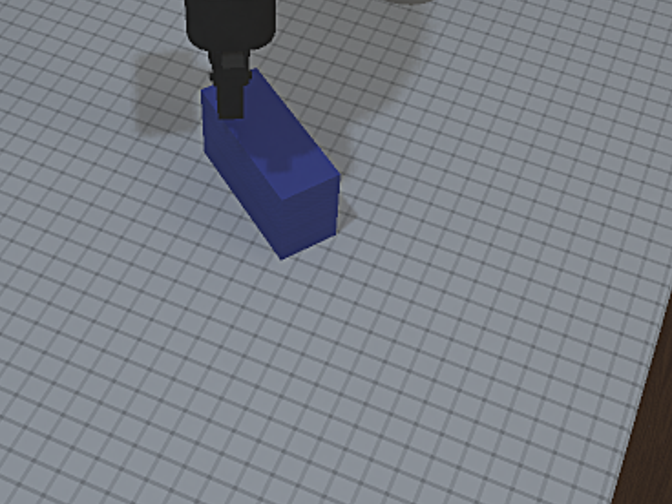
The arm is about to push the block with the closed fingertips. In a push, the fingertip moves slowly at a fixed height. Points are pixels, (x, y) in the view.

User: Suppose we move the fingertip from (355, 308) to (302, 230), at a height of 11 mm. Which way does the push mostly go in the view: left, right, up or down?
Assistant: up

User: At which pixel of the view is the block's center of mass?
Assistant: (268, 162)

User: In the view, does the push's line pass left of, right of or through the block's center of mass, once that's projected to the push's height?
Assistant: Through it

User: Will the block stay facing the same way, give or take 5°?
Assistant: Yes
